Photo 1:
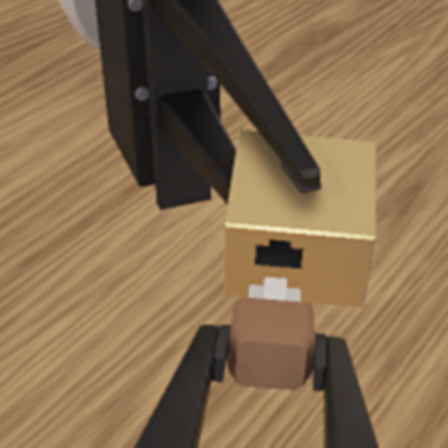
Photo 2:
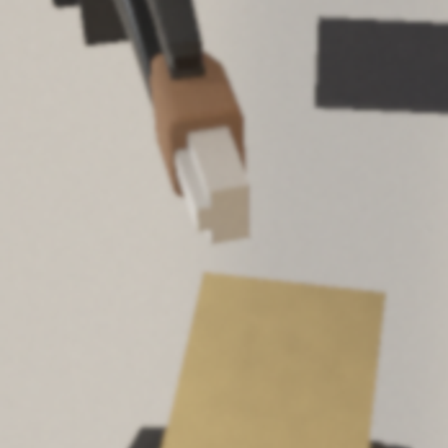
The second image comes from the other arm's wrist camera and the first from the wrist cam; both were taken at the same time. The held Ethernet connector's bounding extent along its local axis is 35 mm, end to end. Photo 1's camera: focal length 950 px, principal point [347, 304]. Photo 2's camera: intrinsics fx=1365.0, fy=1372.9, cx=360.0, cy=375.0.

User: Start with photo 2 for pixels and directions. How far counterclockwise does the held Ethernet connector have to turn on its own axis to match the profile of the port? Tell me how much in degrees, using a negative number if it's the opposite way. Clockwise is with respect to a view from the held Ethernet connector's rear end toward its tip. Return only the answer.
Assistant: 0.9
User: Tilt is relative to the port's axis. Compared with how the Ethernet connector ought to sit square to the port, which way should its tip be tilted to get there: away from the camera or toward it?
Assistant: Away from the camera
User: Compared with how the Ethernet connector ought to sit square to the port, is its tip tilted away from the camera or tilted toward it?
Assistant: Toward it
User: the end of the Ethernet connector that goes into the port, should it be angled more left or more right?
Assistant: left
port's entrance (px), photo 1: [278, 256]
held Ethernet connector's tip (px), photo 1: [273, 299]
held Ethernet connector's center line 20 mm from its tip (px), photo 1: [272, 334]
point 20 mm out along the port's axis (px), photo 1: [273, 311]
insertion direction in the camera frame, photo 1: [0.02, -0.71, 0.71]
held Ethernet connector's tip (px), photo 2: [230, 215]
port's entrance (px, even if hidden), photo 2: [269, 343]
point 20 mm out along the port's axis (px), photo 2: [286, 247]
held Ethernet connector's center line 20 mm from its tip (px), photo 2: [201, 137]
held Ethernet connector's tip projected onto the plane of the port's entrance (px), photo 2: [203, 335]
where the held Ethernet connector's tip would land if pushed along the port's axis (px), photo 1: [280, 228]
